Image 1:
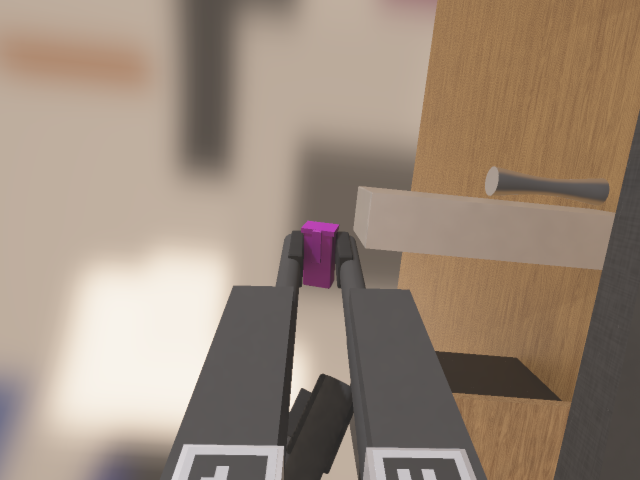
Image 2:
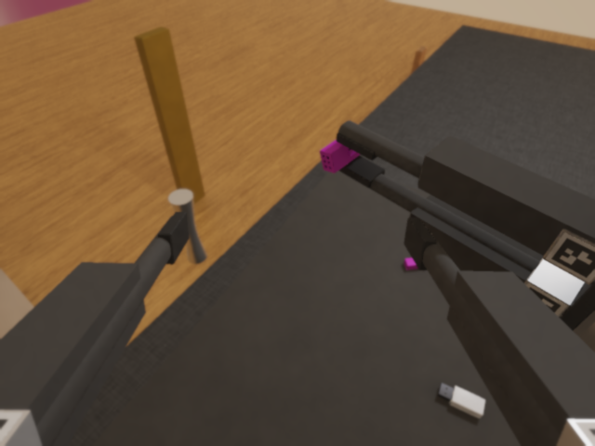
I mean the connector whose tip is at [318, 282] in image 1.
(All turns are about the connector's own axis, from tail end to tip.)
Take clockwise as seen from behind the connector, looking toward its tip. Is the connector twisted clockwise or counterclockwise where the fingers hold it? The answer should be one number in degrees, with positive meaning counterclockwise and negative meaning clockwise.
-15.7
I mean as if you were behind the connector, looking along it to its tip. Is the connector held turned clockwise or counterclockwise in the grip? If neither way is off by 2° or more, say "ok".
clockwise
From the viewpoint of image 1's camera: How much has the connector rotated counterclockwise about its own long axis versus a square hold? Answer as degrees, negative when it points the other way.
-15.7
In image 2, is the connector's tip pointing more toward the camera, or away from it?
toward
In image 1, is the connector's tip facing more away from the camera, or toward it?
away
